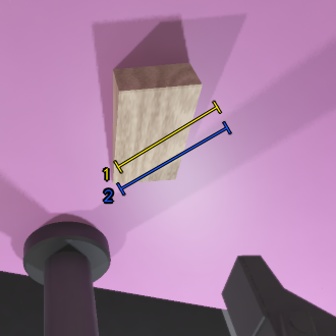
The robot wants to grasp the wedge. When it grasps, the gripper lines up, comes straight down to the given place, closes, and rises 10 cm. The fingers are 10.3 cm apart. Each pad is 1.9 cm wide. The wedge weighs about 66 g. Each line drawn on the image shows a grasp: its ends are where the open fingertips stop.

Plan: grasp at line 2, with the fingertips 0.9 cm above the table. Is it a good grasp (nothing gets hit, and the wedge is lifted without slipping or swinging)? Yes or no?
No
